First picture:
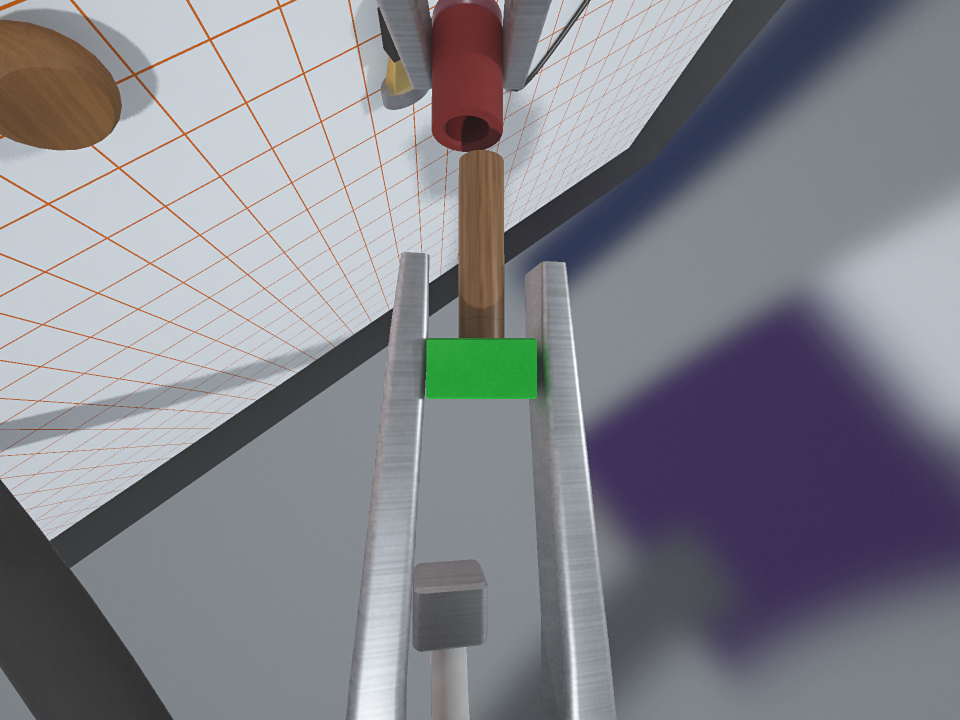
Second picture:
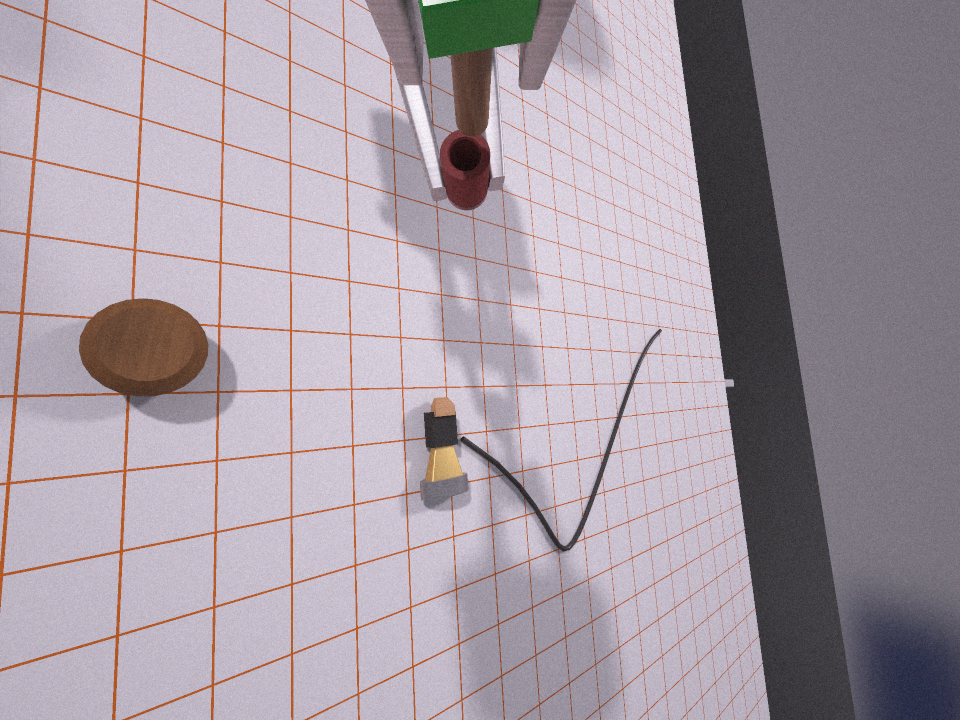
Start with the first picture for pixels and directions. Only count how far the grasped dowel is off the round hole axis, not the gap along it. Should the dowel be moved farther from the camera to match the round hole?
Yes

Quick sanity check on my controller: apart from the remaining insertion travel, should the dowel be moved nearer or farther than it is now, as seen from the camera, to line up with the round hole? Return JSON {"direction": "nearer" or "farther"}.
{"direction": "farther"}

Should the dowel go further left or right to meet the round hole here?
left

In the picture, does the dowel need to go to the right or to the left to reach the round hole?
It needs to go to the left.
